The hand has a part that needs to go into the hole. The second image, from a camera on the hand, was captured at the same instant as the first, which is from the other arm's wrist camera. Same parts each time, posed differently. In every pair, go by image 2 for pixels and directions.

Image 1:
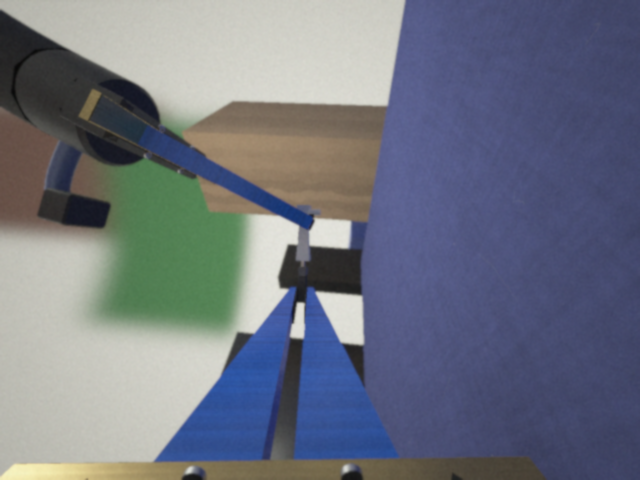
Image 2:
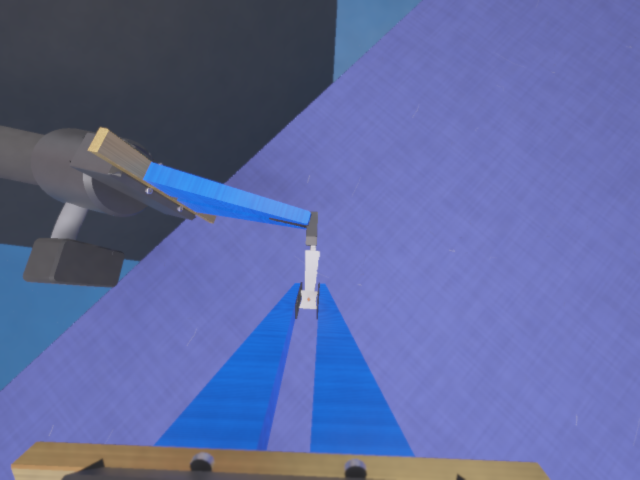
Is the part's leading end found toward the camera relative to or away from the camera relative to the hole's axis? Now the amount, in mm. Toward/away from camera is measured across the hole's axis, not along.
Toward, 0.1 mm
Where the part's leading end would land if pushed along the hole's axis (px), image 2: (313, 245)

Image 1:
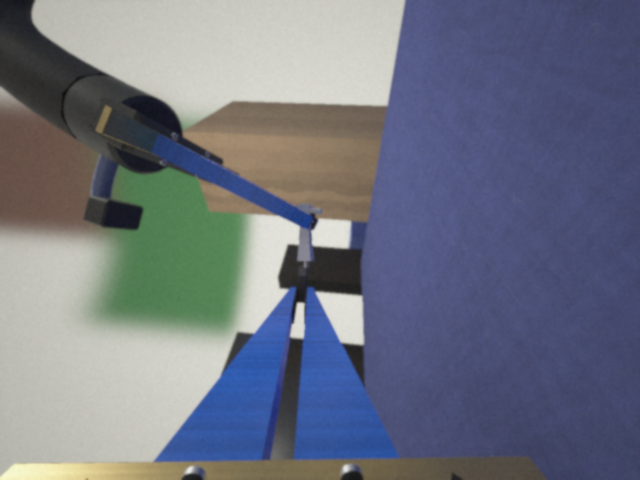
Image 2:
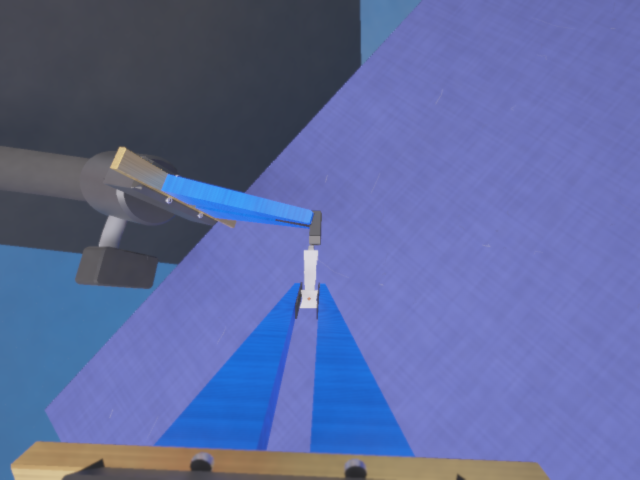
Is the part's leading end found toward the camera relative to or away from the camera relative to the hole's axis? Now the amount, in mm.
Away, 3.1 mm
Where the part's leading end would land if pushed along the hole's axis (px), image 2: (311, 245)
